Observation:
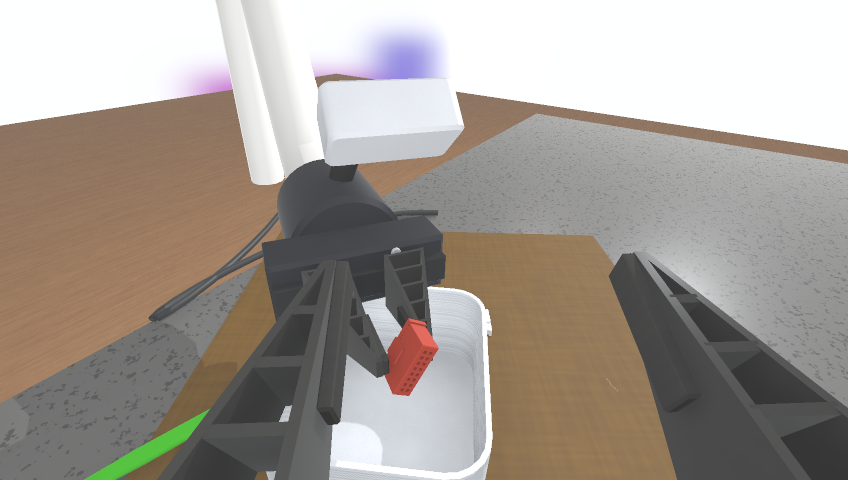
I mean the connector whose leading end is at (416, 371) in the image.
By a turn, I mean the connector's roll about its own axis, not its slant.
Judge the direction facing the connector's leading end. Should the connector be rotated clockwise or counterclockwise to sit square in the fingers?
Counterclockwise
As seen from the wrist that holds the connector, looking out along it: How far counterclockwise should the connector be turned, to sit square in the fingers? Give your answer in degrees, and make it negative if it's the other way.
-31
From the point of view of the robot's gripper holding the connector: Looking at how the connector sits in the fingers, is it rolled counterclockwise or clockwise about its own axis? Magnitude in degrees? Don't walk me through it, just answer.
Counterclockwise, 31°
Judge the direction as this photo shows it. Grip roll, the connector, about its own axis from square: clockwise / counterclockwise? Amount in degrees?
Clockwise, 31°
